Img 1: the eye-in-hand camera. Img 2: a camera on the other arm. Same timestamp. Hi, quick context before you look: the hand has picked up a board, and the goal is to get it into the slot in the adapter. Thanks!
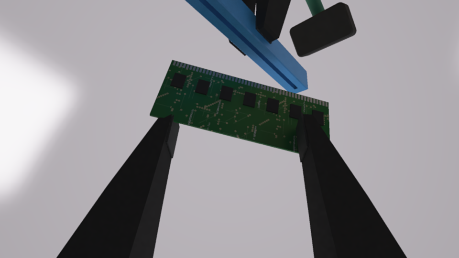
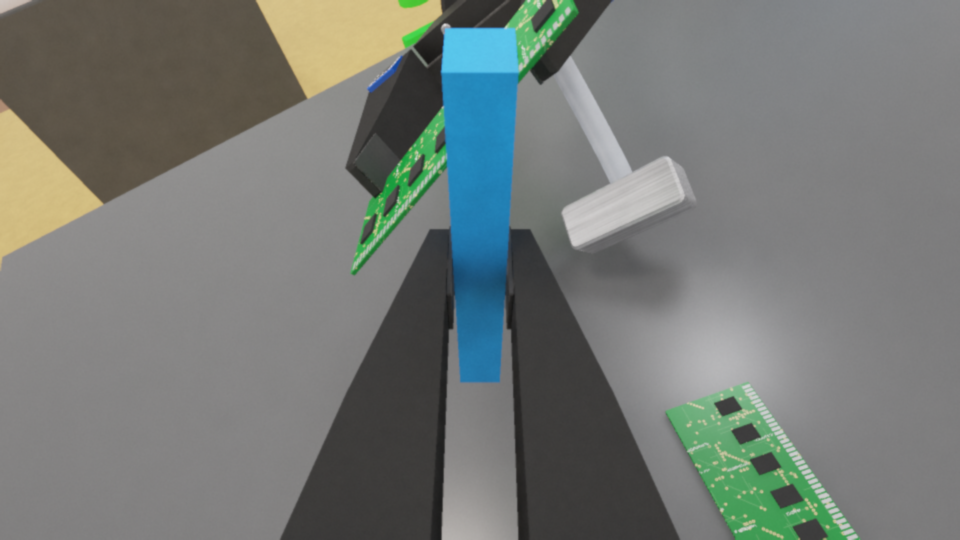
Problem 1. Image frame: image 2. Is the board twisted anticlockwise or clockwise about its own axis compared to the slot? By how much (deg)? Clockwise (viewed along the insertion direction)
Anticlockwise, 38 degrees

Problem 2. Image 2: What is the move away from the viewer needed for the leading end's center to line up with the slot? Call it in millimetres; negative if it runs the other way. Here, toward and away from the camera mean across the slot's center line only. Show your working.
Image 2: leading end at [444, 166], slot at [481, 229]
Image 1: leading end at [251, 82], slot at [254, 48]
Let g be the gap along the axis, d the offset away from image 2's camera, and s the offset to the right in image 2
s ≈ -10.5 mm
In image 2 it looks 17.0 mm out along the axis: 0.73 g - 0.69 d - 0.03 s = 17.0
In image 1 it looks -0.8 mm across the axis (right is positive): -0.64 d + 0.77 s = -0.8
Solving: g = 12.1 mm, d = -11.4 mm
=> 11.4

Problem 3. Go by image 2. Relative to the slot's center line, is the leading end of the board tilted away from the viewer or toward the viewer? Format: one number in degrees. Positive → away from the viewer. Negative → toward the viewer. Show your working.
Leading end at [444, 166]
10 mm back along its center line: [446, 148]
If it were straight, that would be at [445, 142]
The difference has a component of 4.7 px away from the viewer
At about 2.88 px/mm, that's 4.7 / 2.88 = 1.6 mm
Its back end leans asin(1.6 / 10) = 9° that way, so its leading end points toward the viewer
=> -9

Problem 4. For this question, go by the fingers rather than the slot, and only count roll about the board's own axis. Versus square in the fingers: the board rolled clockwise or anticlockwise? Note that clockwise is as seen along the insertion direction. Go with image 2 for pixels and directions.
Clockwise
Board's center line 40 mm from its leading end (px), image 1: [242, 137]
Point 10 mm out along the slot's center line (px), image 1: [253, 62]
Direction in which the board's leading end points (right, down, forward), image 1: [0.17, -0.83, 0.53]
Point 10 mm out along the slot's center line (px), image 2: [481, 204]
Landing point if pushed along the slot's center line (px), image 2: [442, 197]
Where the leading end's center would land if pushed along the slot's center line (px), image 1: [252, 66]

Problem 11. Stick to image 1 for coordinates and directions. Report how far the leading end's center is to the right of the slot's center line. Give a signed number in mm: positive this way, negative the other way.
-0.7

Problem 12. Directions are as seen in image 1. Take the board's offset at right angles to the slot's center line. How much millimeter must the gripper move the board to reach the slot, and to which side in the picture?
0.7 mm to the right
